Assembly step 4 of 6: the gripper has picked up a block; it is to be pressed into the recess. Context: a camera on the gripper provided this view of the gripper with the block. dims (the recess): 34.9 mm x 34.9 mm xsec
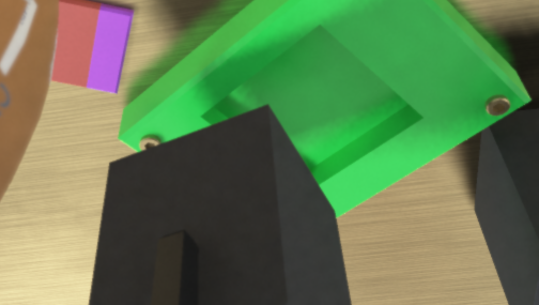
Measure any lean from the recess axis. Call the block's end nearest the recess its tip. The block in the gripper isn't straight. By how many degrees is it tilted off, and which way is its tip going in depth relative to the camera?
2.7°, tip toward the camera
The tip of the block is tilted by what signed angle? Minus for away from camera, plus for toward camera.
+2.7°
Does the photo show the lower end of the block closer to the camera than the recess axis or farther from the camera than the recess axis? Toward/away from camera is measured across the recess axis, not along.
farther
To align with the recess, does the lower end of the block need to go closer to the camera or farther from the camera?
closer
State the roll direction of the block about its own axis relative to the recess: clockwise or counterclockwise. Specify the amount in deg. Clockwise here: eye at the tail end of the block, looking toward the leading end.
clockwise, 18.8°
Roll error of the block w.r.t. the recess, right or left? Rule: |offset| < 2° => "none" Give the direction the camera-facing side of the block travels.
right
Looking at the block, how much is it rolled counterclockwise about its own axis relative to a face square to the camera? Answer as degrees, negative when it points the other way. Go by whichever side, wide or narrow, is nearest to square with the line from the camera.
25.3
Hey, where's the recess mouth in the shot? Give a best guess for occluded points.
(311, 117)
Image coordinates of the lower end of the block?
(225, 186)
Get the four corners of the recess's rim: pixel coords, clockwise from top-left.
(199, 116), (319, 24), (424, 117), (304, 194)
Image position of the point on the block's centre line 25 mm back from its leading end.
(228, 297)
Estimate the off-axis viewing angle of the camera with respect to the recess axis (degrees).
41.6°
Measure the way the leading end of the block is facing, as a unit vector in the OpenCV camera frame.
[0.00, -0.62, 0.79]
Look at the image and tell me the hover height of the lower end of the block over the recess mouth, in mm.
18.7 mm
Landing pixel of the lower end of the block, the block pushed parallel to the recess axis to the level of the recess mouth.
(226, 124)
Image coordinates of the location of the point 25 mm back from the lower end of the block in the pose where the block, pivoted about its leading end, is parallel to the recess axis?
(224, 293)
